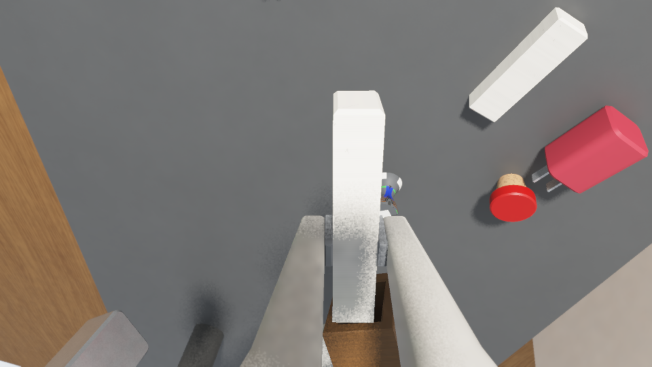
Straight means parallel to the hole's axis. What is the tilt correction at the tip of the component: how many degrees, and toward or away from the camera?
5° toward the camera
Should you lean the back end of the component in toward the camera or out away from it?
away
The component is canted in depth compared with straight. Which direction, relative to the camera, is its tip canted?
Away from the camera
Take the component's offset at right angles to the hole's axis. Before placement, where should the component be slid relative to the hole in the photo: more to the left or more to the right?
It should be slid more to the right.
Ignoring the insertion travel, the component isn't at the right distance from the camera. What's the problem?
It's too close to the camera.
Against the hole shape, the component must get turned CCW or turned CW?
CW
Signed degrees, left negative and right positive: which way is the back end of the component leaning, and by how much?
+14°
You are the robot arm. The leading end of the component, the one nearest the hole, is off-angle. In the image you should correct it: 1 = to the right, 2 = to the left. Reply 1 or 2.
1
